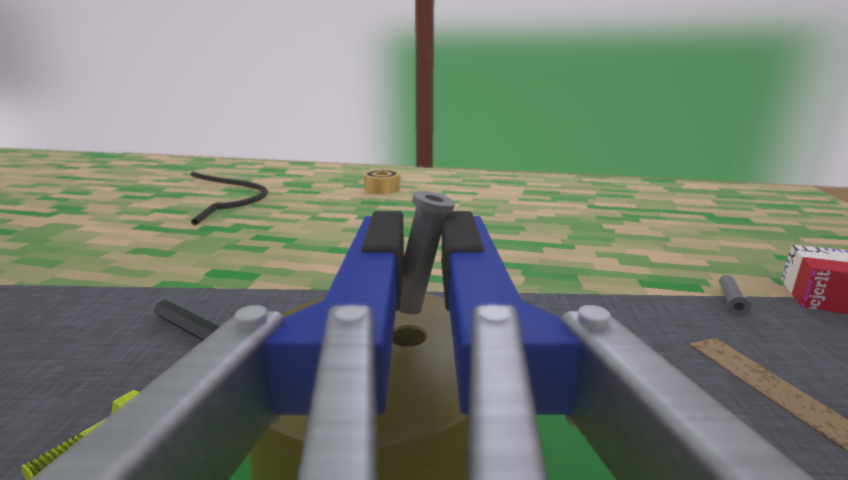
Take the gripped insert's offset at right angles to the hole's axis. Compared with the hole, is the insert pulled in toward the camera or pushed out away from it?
Pushed out
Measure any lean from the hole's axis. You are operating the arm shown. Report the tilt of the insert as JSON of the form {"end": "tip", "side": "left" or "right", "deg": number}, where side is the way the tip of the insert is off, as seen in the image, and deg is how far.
{"end": "tip", "side": "left", "deg": 13.1}
